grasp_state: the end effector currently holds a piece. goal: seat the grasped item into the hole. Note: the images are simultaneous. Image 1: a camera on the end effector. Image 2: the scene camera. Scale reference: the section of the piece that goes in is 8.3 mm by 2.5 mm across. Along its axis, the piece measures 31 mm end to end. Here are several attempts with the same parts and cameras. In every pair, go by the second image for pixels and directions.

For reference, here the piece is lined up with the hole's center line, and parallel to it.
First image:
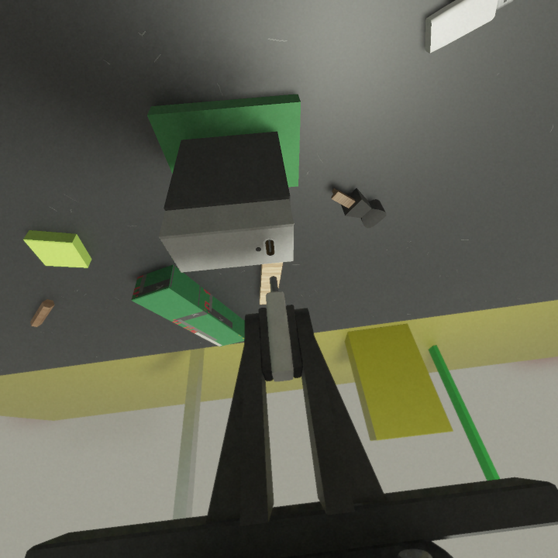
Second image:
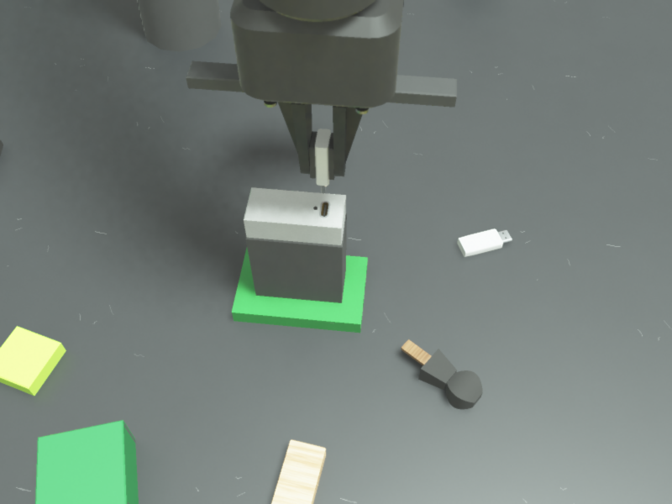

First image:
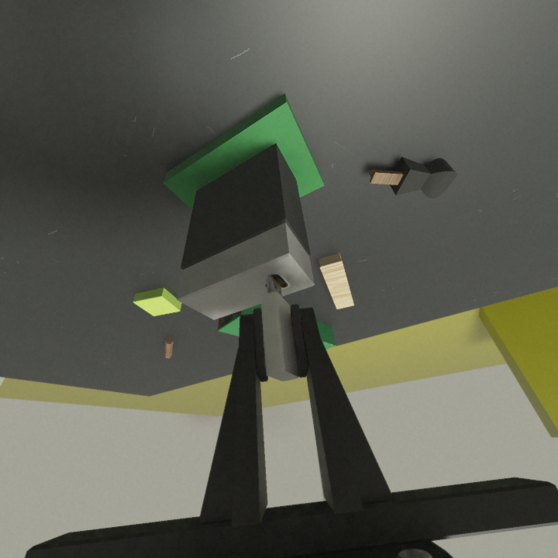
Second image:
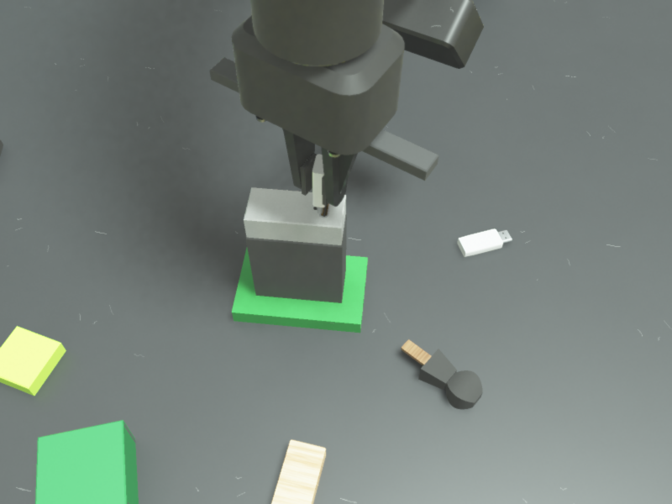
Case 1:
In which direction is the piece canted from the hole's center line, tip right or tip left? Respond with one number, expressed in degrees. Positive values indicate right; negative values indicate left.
-1

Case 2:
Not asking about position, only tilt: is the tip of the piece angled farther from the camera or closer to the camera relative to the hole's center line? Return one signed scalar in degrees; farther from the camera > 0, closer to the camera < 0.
2

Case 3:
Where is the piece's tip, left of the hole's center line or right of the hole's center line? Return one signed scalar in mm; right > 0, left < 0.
-2

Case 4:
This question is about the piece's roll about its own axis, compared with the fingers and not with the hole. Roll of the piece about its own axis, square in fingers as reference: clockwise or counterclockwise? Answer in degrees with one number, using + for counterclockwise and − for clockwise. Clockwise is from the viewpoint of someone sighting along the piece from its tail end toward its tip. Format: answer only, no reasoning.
23

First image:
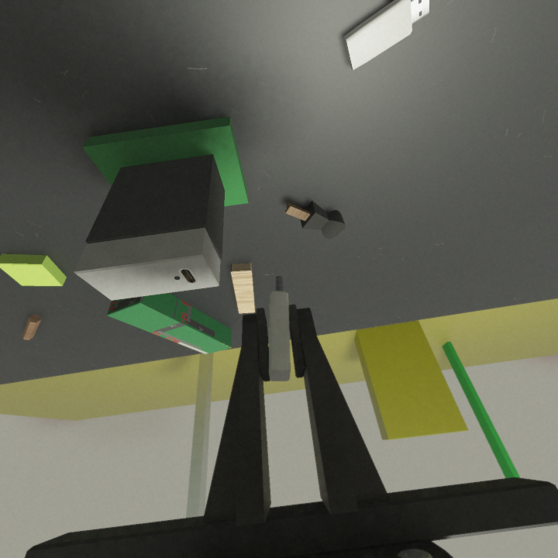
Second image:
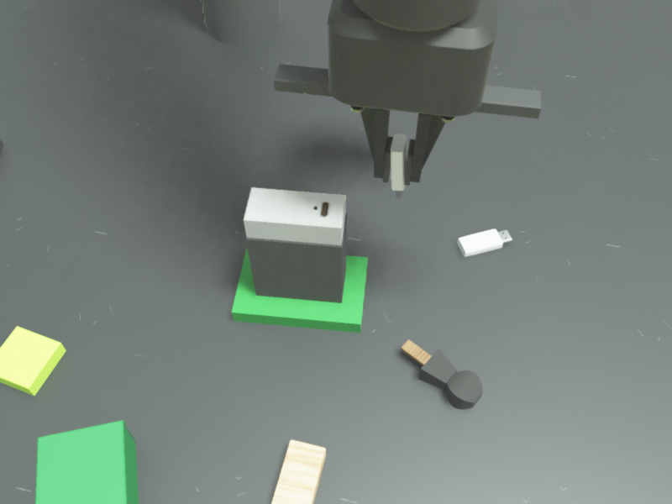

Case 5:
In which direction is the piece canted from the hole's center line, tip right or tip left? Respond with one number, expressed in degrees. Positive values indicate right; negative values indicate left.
5

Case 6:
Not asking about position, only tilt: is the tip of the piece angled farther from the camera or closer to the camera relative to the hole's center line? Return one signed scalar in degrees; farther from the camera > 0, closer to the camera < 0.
-2

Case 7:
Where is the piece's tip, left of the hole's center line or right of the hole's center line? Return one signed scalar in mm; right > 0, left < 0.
34

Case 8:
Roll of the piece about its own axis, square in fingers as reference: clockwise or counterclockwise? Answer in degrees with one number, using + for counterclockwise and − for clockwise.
-2

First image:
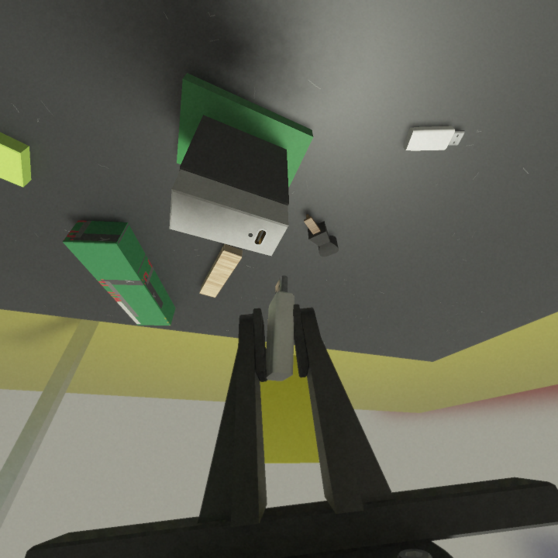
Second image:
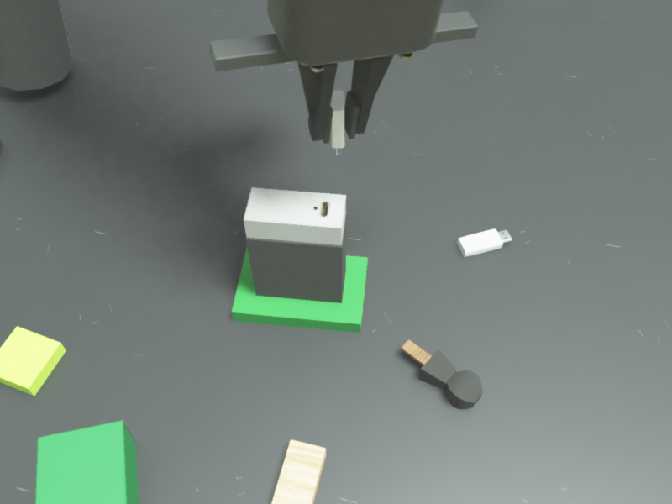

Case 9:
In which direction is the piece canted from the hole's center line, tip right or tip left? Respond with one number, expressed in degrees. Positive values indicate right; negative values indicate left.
1

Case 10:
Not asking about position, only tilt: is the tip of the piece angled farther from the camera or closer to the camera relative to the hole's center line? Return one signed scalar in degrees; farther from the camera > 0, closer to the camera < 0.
5

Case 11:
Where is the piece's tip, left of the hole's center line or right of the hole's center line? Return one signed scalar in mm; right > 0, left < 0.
7

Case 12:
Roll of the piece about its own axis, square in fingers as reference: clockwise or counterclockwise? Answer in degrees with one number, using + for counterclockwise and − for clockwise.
-18
